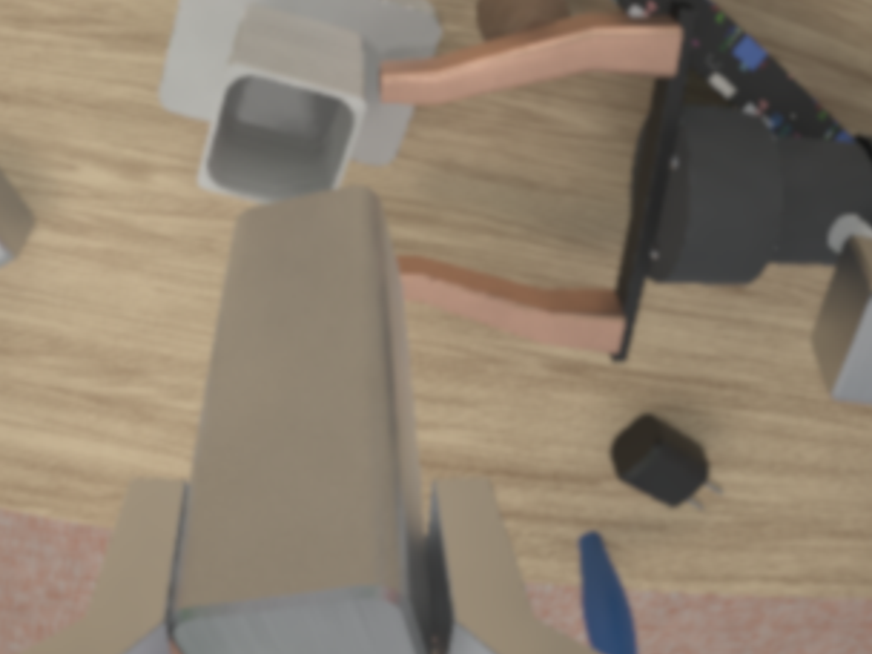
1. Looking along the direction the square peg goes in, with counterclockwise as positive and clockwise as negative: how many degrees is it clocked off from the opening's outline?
31°
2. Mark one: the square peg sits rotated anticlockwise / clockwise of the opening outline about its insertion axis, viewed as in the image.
anticlockwise
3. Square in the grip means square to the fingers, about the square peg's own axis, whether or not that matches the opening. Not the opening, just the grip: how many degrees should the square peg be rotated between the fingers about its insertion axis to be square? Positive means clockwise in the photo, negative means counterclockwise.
15°
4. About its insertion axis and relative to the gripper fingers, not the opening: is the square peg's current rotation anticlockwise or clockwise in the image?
anticlockwise
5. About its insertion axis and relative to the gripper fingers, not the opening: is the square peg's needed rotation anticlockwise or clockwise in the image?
clockwise
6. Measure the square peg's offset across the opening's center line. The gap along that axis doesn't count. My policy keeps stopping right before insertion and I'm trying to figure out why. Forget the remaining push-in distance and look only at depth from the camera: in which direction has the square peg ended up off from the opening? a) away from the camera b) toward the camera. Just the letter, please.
b
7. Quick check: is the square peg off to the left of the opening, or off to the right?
It's off to the right.
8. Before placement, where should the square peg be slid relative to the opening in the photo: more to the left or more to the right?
It should be slid more to the left.
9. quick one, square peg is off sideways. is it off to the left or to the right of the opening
to the right
